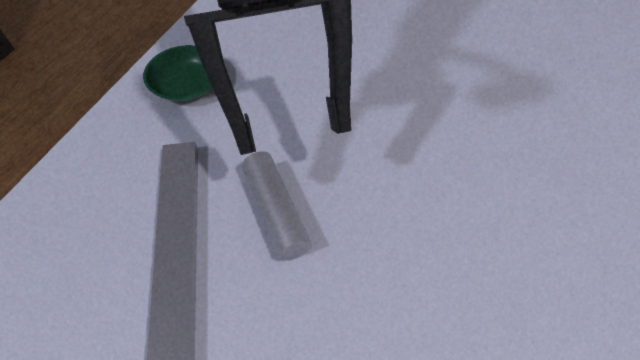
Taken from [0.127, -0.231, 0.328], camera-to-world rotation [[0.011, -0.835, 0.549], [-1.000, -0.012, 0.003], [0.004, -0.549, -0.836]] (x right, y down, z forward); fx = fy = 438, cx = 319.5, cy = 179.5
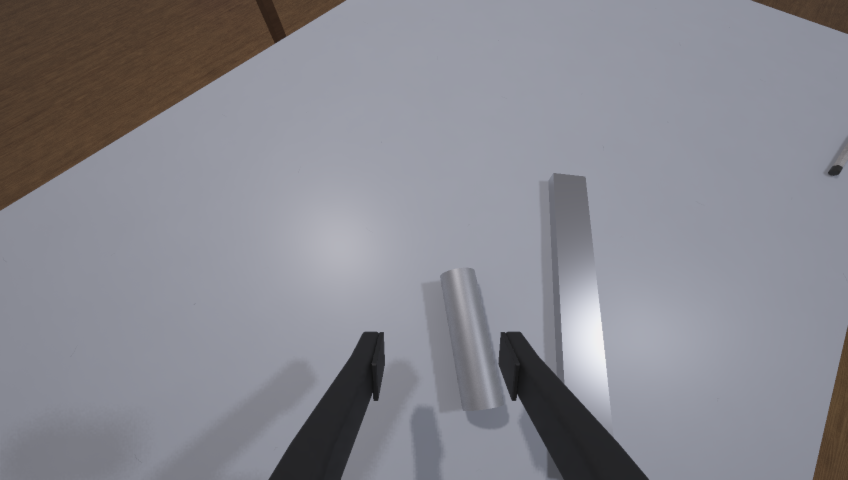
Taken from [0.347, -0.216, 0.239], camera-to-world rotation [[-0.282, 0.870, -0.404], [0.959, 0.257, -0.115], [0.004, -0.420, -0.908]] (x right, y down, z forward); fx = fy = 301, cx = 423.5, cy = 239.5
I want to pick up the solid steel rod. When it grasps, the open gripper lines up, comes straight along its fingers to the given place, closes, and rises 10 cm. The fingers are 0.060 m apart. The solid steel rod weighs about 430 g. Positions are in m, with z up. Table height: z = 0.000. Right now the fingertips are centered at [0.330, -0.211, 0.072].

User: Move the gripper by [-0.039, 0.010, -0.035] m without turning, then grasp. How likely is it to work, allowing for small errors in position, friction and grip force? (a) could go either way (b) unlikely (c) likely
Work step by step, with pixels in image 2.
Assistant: Open fingertips: [423, 299] and [512, 299]
Their height above the table: 0.038 m
Way in: clear.
Between the pads: nothing. They close 0.005 m short of it.
Answer: b

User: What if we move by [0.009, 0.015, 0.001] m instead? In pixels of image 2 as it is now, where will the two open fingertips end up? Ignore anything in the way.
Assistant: [407, 375] and [526, 375]

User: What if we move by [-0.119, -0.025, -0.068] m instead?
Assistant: [411, 212] and [477, 212]
